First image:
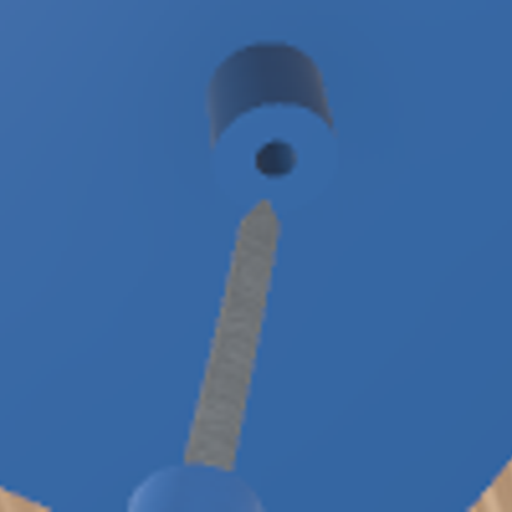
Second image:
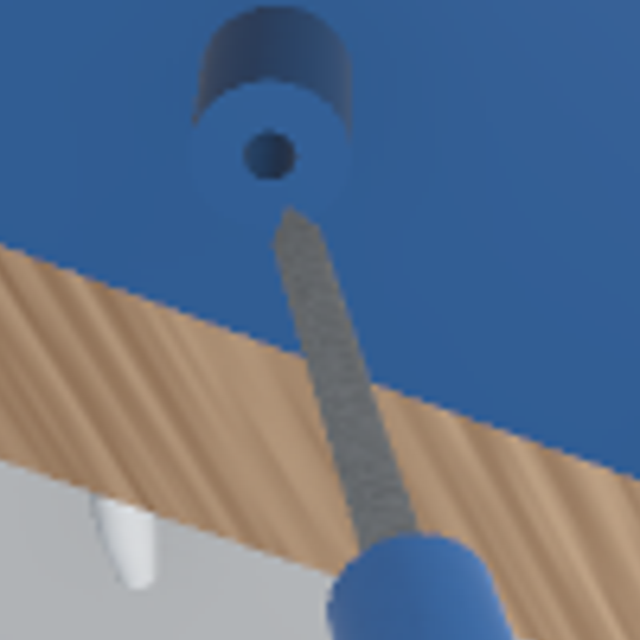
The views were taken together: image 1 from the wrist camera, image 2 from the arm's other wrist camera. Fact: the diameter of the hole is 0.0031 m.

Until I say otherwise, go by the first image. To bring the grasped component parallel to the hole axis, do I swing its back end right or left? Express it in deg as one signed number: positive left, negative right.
-8.5

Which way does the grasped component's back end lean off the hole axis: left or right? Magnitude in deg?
left, 8.5 degrees

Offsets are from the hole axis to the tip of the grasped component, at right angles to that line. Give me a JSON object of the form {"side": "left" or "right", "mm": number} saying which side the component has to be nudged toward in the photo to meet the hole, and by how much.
{"side": "right", "mm": 1.2}

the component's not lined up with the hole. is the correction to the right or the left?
to the right

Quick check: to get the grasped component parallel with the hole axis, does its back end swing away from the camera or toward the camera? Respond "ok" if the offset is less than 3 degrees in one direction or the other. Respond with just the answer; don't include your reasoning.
ok

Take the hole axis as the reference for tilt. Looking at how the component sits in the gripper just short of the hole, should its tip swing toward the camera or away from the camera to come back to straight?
Its tip should swing 1.7° toward the camera.
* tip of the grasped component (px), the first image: (265, 201)
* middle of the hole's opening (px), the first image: (275, 159)
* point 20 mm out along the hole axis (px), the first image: (296, 292)
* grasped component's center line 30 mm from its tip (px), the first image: (215, 433)
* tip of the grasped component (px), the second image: (288, 210)
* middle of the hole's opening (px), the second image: (269, 156)
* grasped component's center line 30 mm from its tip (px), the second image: (377, 501)
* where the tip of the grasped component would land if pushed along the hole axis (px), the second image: (291, 156)
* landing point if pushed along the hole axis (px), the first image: (259, 158)
